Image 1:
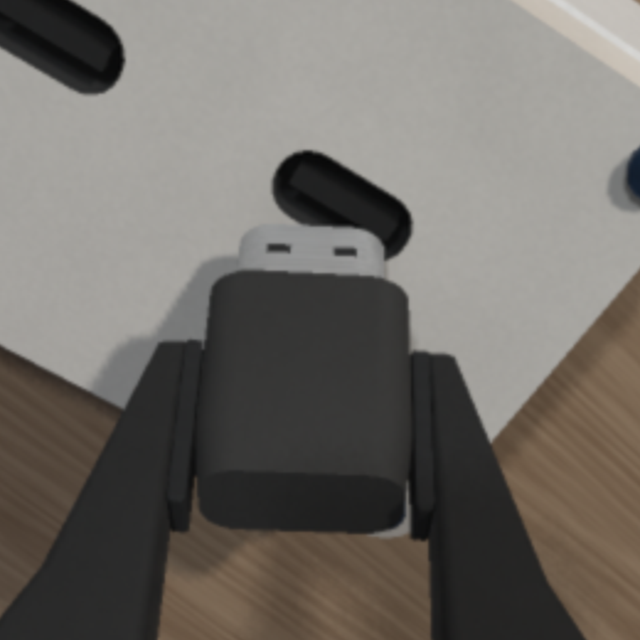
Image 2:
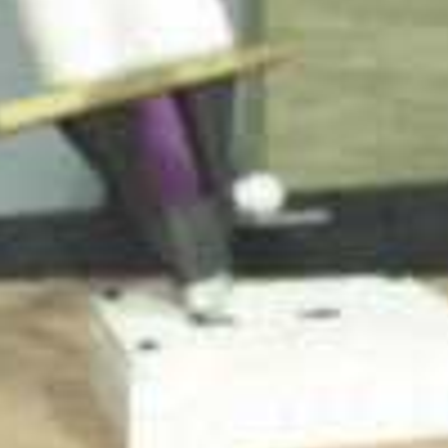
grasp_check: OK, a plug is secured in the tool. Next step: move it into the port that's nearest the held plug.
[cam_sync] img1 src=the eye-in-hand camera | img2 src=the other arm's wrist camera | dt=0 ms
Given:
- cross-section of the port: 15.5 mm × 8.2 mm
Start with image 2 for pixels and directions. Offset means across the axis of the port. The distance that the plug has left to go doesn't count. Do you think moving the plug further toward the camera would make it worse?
No
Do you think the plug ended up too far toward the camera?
No
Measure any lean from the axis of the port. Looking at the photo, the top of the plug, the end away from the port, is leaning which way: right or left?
left
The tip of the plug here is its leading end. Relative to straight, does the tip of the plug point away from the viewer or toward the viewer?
toward
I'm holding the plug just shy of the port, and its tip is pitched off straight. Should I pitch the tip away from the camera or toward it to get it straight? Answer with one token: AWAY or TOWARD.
AWAY
